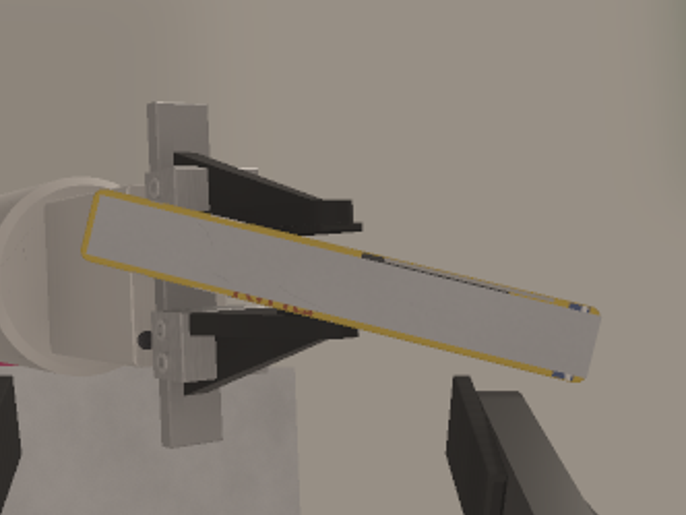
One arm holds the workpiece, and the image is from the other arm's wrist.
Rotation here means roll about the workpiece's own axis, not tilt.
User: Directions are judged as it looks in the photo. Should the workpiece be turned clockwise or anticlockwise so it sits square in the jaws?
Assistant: anticlockwise
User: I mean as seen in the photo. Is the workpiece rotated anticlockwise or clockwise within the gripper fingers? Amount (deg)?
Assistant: clockwise, 16°
